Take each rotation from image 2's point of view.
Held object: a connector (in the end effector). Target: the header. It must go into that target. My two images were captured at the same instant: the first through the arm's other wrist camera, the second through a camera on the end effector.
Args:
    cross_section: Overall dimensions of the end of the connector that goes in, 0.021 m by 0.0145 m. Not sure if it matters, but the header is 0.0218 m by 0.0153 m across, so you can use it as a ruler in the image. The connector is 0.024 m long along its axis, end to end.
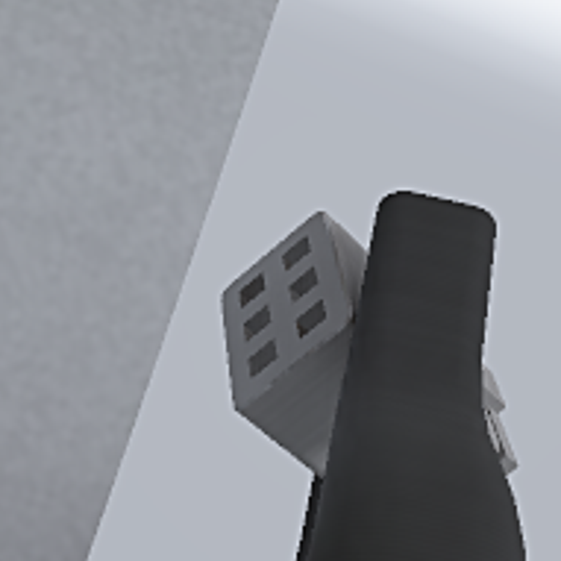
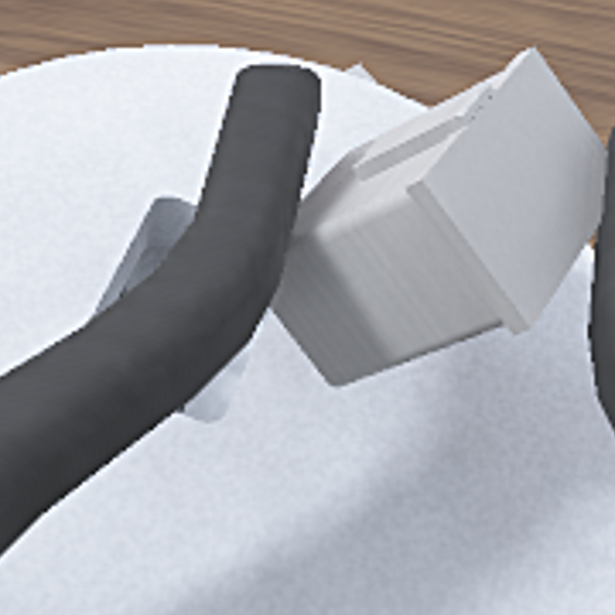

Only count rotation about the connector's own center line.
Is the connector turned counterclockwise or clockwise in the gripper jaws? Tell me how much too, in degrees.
26 degrees clockwise
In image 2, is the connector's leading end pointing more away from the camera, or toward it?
Away
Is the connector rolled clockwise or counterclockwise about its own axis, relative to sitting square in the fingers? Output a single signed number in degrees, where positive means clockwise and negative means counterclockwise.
26
